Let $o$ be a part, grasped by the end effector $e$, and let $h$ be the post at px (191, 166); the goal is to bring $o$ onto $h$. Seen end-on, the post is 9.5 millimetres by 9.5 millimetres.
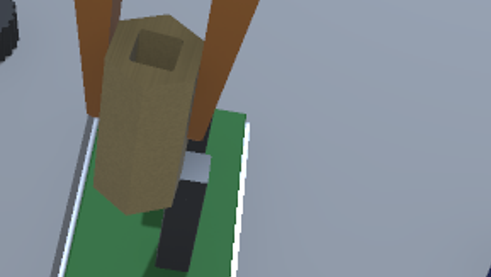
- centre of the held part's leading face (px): (137, 179)
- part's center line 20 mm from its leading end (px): (145, 129)
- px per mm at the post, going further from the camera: 3.0
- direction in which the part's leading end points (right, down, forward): [-0.15, 0.64, 0.75]
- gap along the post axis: 0.0022 m
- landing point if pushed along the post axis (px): (137, 185)
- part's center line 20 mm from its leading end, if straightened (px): (145, 125)
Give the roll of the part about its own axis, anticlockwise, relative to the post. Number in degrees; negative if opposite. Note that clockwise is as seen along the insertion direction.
-6.5
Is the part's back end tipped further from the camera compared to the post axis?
no
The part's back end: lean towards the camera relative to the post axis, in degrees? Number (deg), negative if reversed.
3.1
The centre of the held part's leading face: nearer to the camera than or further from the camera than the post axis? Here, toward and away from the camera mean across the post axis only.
nearer
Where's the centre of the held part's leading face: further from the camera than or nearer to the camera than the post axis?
nearer
